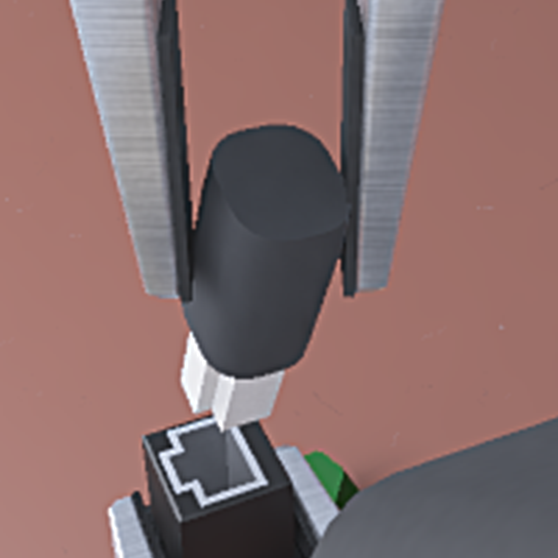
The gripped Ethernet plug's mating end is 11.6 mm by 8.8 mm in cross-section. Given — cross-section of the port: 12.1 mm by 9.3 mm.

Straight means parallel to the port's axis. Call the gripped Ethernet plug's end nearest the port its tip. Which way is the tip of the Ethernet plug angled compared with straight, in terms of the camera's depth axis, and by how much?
Away from the camera, 16°

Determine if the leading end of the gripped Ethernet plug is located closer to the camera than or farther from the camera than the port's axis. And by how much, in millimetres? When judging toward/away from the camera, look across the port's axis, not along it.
0.8 mm farther

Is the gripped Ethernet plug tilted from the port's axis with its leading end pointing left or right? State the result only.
left

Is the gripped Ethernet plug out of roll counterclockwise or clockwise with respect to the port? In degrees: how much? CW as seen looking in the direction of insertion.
2 degrees counterclockwise
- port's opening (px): (216, 457)
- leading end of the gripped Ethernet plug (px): (228, 385)
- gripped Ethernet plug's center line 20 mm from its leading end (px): (251, 299)
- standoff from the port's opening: 12.4 mm
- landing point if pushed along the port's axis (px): (232, 451)
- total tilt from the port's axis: 18 degrees
